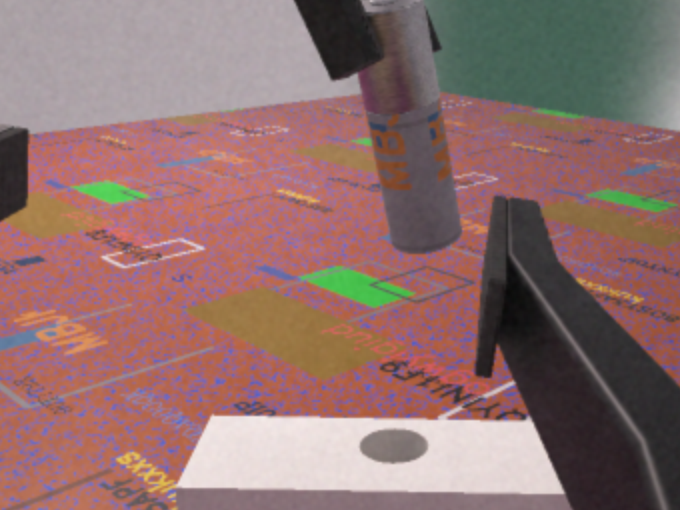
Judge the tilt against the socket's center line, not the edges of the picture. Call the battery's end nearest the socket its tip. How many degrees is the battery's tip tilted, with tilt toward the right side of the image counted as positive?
10°
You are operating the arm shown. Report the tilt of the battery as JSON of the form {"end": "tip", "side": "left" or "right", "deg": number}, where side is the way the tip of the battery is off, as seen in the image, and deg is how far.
{"end": "tip", "side": "right", "deg": 10}
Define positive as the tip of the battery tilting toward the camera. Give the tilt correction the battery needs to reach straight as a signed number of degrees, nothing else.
10
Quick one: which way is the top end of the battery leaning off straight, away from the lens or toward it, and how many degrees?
Toward the lens, 10°
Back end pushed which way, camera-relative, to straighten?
Away from the camera.
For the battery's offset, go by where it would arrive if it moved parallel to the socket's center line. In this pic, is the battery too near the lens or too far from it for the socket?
Too near
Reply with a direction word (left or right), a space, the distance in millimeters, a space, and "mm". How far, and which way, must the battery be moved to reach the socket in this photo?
left 9.0 mm
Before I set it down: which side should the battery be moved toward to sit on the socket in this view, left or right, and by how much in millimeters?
Left, 9.0 millimeters
